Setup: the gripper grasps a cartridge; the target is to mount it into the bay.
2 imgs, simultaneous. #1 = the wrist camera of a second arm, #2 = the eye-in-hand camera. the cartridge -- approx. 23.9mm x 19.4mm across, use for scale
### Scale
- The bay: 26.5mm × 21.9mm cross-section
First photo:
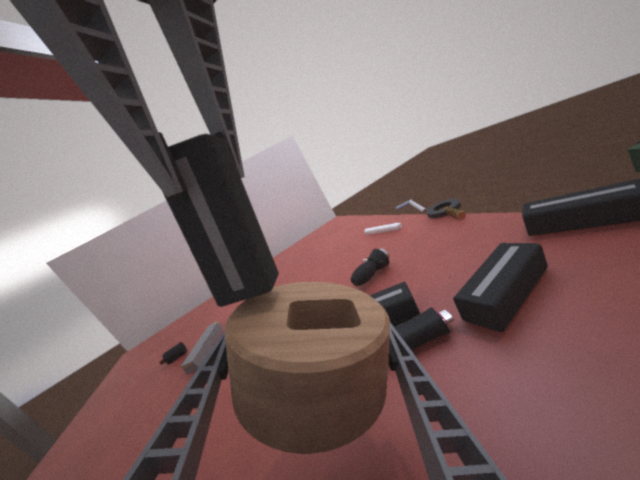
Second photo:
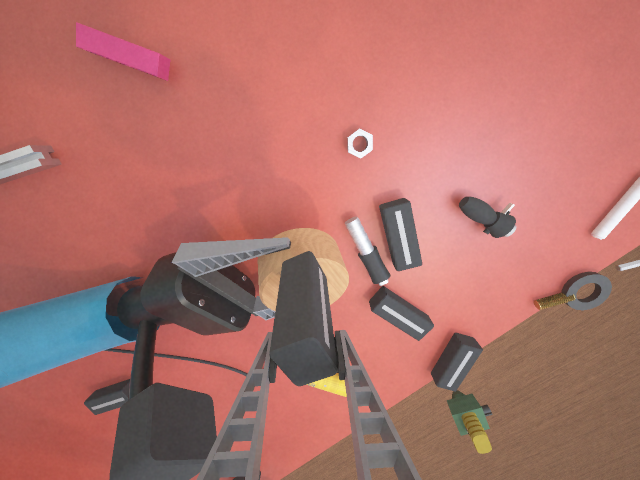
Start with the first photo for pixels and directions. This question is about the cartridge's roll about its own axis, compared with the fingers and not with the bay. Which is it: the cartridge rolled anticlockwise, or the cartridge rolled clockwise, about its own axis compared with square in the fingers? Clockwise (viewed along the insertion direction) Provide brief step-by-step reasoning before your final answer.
Across its tip, its midline runs from (226, 297) to (275, 282)
Square in the fingers, that would run from (232, 291) to (270, 287)
So it's rolled about 26° anticlockwise
=> anticlockwise

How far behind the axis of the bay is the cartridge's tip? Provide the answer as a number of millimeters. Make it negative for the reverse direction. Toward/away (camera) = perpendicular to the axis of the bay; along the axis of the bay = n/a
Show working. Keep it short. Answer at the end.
The first photo: tip at (250, 289), bay at (322, 312)
The second photo: tip at (304, 270), bay at (306, 296)
Let g be the gap along the axis, d the offset away from the first photo's camera, and s the offset to the right in the first photo
s ≈ -28.2 mm
In the first photo it looks 9.6 mm out along the axis: 0.87 g + 0.48 d + 0.08 s = 9.6
In the second photo it looks 1.8 mm across the axis (right is positive): 0.89 d + 0.46 s = 1.8
Solving: g = 4.5 mm, d = 16.6 mm
=> 16.6

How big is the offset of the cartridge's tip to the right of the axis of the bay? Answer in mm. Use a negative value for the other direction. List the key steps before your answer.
Tip at (250, 289), bay at (322, 312)
Gap along the axis ≈ 4.4 mm
Pushed straight in, it lands at (251, 299)
Its miss has a component of 70.3 px to the left
Scale that way ≈ 2.5 px/mm
Offset = 70.3 / 2.5 = 28.1 mm
=> -28.1

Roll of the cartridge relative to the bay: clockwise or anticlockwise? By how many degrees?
clockwise, 4 deg

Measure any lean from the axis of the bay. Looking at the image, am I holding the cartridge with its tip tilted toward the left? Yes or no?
No

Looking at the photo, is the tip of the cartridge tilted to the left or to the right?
To the right.

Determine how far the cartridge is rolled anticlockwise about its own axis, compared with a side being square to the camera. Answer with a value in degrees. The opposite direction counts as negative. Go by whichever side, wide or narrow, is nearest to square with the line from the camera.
-24
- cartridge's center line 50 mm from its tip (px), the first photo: (200, 174)
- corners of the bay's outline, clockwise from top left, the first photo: (289, 300), (351, 298), (363, 327), (285, 330)
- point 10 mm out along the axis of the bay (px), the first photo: (322, 288)
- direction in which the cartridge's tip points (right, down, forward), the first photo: [0.31, 0.92, 0.24]
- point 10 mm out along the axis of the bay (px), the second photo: (309, 308)
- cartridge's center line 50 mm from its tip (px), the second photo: (304, 342)
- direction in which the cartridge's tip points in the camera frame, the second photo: [-0.05, -0.48, 0.88]
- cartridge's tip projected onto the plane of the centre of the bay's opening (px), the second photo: (303, 265)
